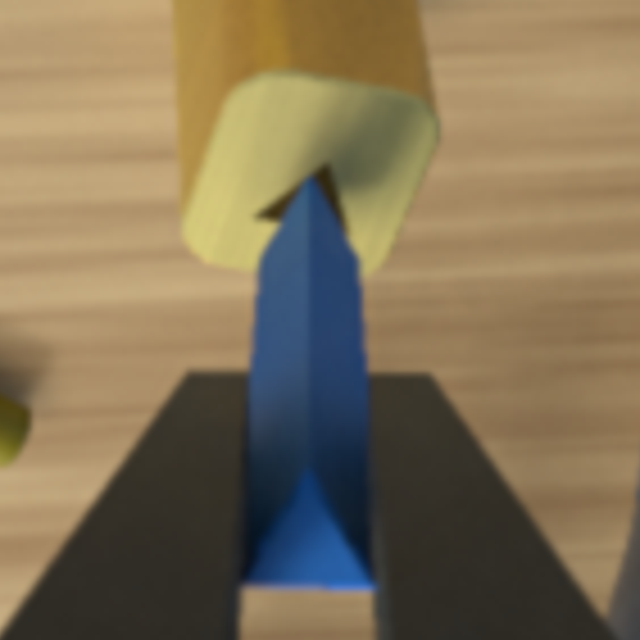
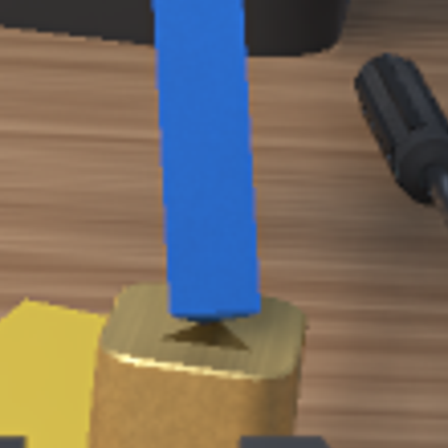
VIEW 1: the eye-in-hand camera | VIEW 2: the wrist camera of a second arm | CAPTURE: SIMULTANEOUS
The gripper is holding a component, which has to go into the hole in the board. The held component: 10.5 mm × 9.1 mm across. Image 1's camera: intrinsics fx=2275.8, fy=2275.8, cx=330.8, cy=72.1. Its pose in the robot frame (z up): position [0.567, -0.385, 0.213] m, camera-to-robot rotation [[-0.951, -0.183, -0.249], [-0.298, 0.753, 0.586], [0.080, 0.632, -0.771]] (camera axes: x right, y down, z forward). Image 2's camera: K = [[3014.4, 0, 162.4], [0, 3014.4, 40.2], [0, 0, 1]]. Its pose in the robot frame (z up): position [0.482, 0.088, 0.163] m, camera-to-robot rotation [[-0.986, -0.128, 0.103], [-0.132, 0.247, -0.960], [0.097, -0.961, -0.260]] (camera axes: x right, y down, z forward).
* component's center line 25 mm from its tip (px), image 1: (308, 306)
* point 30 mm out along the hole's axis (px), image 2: (236, 85)

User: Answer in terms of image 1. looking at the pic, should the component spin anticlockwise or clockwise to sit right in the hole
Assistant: clockwise
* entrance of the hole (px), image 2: (209, 335)
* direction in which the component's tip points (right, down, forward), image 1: [-0.01, -0.22, 0.98]
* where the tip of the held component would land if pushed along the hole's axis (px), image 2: (208, 339)
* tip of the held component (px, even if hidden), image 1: (309, 229)
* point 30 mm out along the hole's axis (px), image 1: (333, 423)
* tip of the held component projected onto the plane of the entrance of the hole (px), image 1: (307, 213)
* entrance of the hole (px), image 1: (310, 205)
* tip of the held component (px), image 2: (211, 319)

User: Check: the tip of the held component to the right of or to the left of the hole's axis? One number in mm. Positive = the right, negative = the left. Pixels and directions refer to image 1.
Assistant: -0.4

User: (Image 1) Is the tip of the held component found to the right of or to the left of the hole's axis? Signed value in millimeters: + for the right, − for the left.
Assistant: -0.4
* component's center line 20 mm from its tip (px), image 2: (201, 146)

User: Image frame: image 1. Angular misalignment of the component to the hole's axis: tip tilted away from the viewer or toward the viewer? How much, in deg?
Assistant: away, 27°

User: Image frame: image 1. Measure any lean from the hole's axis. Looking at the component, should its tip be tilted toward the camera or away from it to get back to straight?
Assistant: toward

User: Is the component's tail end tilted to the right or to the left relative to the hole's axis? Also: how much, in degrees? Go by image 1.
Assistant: left, 2°

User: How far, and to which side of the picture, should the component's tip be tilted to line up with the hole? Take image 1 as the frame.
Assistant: 2° to the left

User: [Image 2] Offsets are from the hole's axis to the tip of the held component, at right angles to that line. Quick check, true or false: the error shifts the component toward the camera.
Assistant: True

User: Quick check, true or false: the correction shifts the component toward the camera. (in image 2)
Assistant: False

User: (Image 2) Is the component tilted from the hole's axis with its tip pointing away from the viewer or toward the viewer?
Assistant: toward

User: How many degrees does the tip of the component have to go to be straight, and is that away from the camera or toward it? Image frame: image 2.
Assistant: 25°, away from the camera

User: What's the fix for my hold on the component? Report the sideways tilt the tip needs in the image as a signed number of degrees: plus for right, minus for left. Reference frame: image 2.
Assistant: -9°

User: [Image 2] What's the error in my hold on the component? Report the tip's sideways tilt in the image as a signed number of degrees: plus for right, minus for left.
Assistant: 9°
